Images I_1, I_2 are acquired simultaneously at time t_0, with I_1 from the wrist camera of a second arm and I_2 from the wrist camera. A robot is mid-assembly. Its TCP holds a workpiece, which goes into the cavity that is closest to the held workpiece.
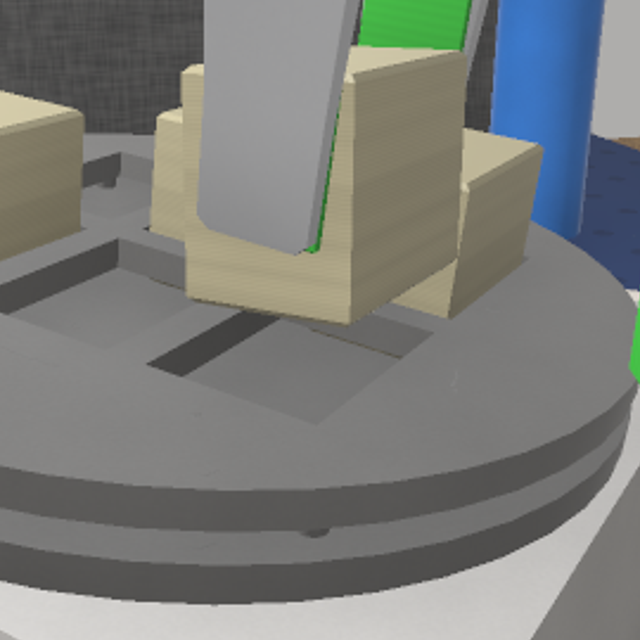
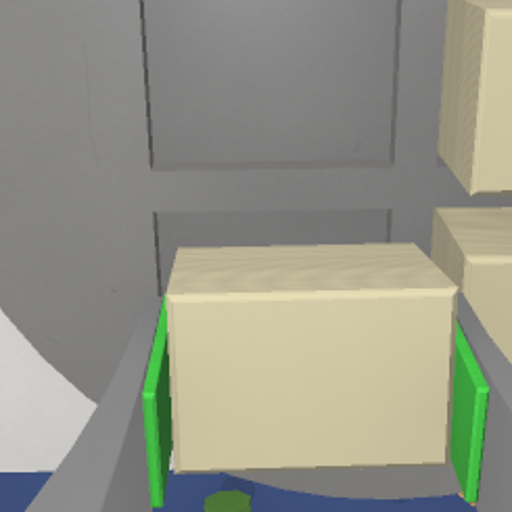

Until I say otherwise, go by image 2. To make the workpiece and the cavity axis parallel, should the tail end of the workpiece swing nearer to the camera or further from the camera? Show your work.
If it were straight, the workpiece would be seen about 23° from end-on
It's seen about 16° from end-on
Its tail end leans 23 - 16 = 7° nearer to the camera, so its leading end points further from the camera
Final answer: Further
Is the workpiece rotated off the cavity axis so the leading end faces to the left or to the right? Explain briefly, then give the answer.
Leading end at (296,319)
30 mm back along its center line: (311,376)
If it were straight, that would be at (304,402)
The difference has a component of 8.1 px to the right
At about 7.05 px/mm, that's 8.1 / 7.05 = 1.1 mm
Its tail end leans asin(1.1 / 30) = 2° that way, so its leading end points to the left
Final answer: Left
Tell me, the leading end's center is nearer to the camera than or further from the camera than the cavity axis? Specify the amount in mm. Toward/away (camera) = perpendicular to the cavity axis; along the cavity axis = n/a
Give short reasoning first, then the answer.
Image 2: leading end at (296,319), cavity at (273,287)
Image 1: leading end at (328,282), cavity at (298,347)
Let g be the gap along the axis, d the offset away from image 2's camera, and s the offset to the right in image 2
s ≈ 3.6 mm
In image 2 it looks 5.8 mm out along the axis: 0.36 g + 0.93 d - 0.03 s = 5.8
In image 1 it looks 10.4 mm out along the axis: 0.91 g - 0.15 d + 0.38 s = 10.4
Solving: g = 10.3 mm, d = 2.4 mm
Final answer: 2.4 mm further
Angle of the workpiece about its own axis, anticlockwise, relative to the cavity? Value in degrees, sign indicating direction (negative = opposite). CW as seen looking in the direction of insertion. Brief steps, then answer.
Across its leading end, its midline runs from (187,322) to (404,317)
Matched to the cavity, that would run from (187,322) to (404,317)
So it's rolled about 0°
Final answer: 0
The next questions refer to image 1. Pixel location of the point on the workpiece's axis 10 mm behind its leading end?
(329,218)
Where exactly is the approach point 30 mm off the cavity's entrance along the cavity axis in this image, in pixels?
(320,160)
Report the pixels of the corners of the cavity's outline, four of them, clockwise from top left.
(145,364), (283,287), (434,332), (316,425)
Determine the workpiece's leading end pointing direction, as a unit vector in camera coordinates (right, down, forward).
[0.01, 0.95, 0.31]
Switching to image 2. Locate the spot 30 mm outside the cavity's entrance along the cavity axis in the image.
(276,358)
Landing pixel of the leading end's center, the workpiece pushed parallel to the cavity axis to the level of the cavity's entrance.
(294,297)
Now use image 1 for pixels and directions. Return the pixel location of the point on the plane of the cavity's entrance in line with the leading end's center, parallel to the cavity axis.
(321,343)
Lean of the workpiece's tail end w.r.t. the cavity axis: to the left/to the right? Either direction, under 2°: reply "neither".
Left
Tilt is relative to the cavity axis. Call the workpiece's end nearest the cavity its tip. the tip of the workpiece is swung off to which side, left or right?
right
